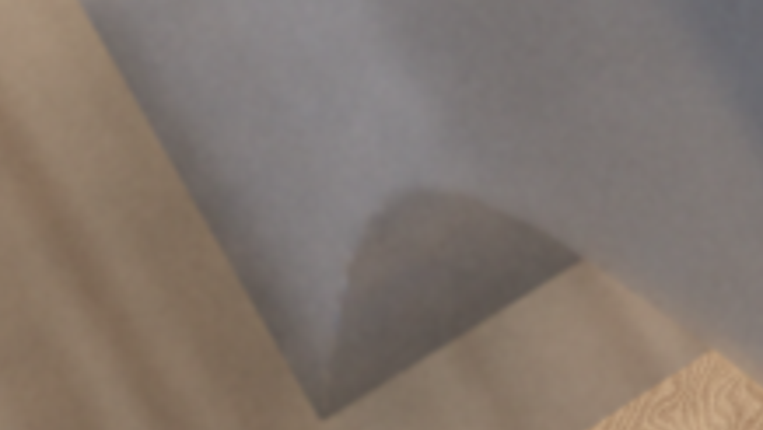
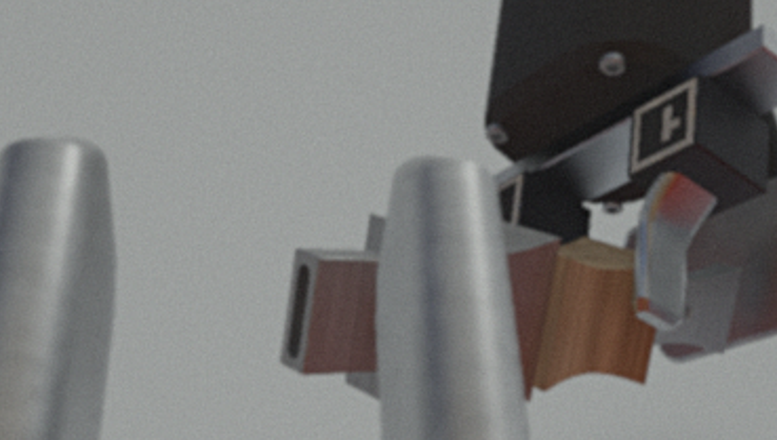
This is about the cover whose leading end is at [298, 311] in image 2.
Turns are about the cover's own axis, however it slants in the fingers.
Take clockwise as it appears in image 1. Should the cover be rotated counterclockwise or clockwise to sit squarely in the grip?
Clockwise
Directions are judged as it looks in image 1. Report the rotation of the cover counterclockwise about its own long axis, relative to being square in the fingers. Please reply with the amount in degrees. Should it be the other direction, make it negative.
32
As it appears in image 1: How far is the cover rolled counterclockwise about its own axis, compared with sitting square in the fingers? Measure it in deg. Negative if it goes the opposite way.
32
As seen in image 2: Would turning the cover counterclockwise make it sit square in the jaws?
Yes
